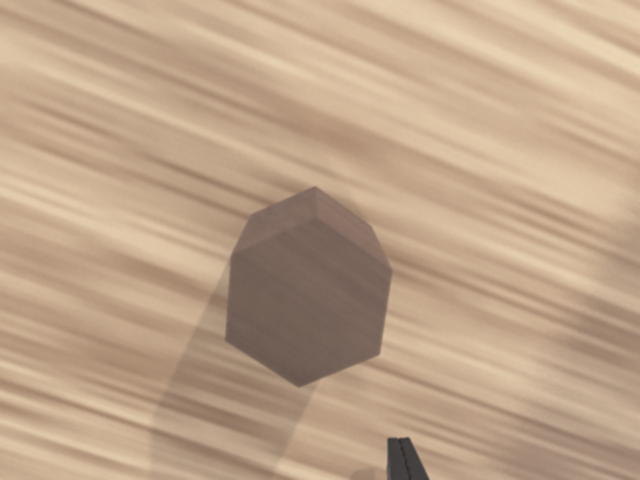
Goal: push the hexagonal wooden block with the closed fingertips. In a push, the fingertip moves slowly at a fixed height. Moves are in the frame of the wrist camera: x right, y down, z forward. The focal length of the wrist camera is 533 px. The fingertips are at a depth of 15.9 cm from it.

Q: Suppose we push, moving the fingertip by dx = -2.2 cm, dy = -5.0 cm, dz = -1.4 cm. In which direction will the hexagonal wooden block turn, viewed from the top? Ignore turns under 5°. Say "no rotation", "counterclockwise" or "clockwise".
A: no rotation

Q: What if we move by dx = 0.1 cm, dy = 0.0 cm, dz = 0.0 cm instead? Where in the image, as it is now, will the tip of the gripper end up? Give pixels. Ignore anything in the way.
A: (400, 452)

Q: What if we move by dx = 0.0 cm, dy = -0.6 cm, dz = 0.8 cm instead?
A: (393, 422)
